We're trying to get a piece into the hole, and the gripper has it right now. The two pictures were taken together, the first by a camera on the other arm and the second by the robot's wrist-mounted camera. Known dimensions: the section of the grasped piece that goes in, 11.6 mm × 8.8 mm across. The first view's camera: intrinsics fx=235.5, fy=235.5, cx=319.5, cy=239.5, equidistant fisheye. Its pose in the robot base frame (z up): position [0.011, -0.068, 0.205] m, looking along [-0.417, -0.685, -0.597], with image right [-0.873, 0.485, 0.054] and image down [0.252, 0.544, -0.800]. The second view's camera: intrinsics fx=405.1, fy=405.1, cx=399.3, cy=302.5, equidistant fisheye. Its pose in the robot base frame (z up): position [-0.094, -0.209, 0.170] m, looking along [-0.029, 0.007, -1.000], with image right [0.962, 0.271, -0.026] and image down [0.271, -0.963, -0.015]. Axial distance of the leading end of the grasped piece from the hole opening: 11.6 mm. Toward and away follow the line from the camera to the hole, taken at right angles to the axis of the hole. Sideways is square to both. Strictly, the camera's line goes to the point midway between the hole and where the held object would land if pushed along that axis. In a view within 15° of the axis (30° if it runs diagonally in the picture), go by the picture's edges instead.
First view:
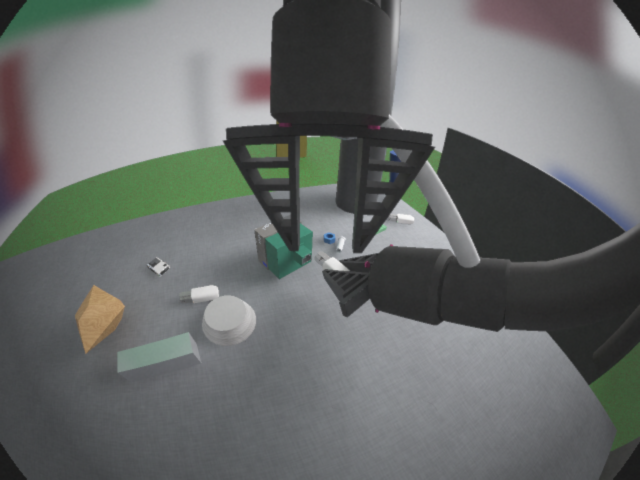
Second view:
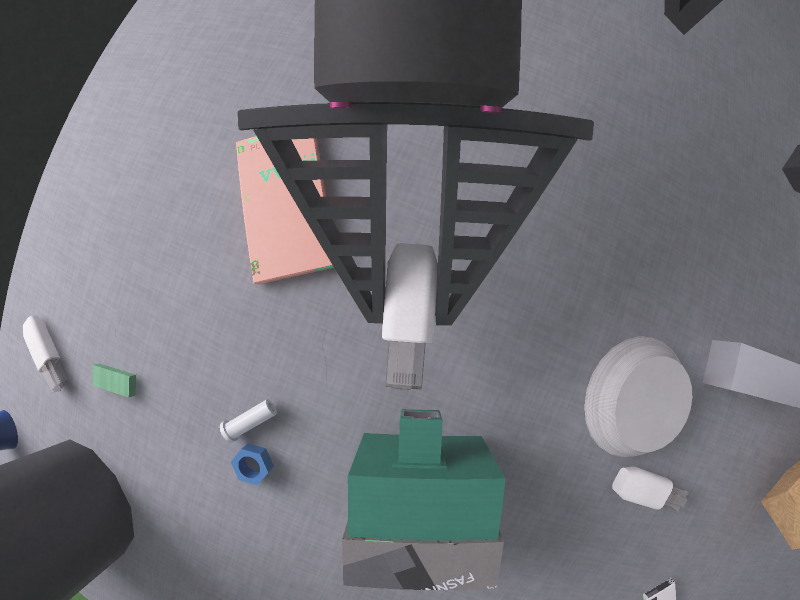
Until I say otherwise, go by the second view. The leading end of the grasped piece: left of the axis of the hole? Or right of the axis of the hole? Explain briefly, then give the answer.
Tip at (403, 386), hole at (420, 414)
Gap along the axis ≈ 11.6 mm
Pushed straight in, it lands at (402, 420)
Its miss has a component of 18.0 px left
Scale that way ≈ 2.94 px/mm
Offset = 18.0 / 2.94 = 6.1 mm
Answer: left
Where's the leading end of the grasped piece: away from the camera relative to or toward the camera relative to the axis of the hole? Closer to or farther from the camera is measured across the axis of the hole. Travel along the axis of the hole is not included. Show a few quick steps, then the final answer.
The second view: tip at (403, 386), hole at (420, 414)
The first view: tip at (318, 255), hole at (307, 259)
Let g be the gap along the axis, d the offset away from the second view's camera, and s the offset to the right in the second view
s ≈ -6.1 mm
In the second view it looks 8.8 mm out along the axis: 0.97 g + 0.26 d + 0.01 s = 8.8
In the first view it looks -10.7 mm across the axis (down is positive): 0.61 d + 0.79 s = -10.7
Solving: g = 11.7 mm, d = -9.6 mm
Answer: toward
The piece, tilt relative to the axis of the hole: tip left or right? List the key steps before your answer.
Tip at (403, 386)
30 mm back along its center line: (410, 294)
If it were straight, that would be at (406, 294)
The difference has a component of 4.0 px right
At about 3.11 px/mm, that's 4.0 / 3.11 = 1.3 mm
Its back end leans asin(1.3 / 30) = 2° that way, so its tip points left
Answer: left
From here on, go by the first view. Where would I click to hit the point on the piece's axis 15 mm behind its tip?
(327, 263)
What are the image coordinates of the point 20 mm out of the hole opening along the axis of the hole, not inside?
(319, 268)
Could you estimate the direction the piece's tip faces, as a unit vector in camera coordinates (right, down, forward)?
[-0.65, -0.50, 0.58]
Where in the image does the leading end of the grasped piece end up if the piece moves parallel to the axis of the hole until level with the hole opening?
(311, 250)
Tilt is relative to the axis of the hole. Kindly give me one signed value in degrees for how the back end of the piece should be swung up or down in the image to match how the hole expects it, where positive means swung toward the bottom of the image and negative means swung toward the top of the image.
-3°
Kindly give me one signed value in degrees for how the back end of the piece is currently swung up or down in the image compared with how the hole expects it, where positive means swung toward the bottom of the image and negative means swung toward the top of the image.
+3°
